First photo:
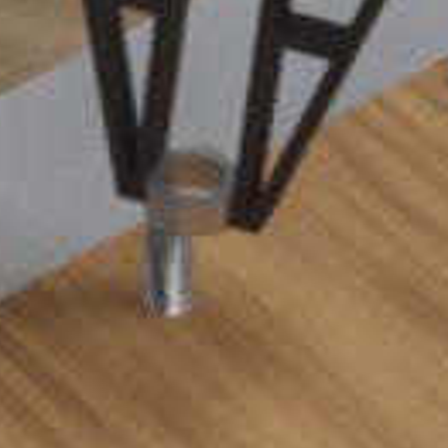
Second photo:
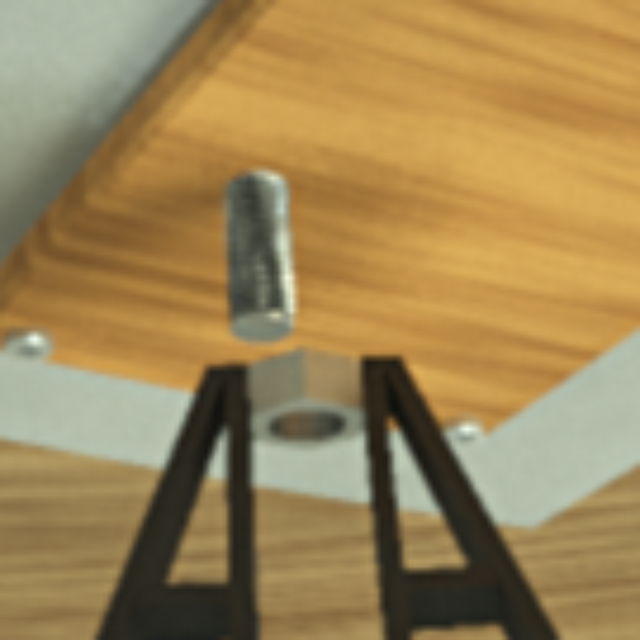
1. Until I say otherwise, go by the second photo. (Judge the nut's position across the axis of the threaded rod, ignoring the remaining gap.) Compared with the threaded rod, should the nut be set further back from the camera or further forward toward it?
Further forward

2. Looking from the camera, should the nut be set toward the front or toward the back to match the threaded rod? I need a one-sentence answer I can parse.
It should be set toward the front.

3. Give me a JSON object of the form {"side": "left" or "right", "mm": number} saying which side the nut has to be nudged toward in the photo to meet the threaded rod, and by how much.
{"side": "left", "mm": 4}
